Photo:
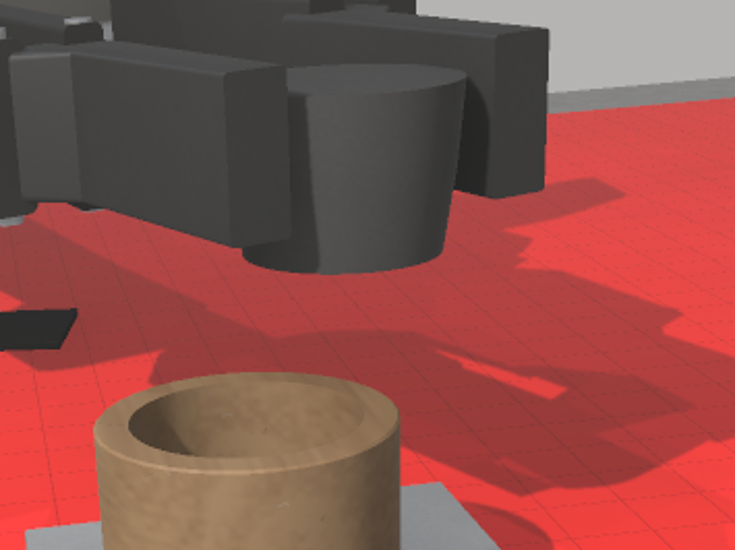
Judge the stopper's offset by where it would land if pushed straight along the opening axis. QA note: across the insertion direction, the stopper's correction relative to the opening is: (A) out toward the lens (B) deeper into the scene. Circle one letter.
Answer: A
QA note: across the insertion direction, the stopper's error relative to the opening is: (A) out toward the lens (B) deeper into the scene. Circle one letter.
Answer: B
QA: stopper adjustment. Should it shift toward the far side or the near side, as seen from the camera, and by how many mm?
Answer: Near side, 19.1 mm
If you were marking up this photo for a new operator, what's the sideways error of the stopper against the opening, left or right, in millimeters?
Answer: Right, 15.1 mm
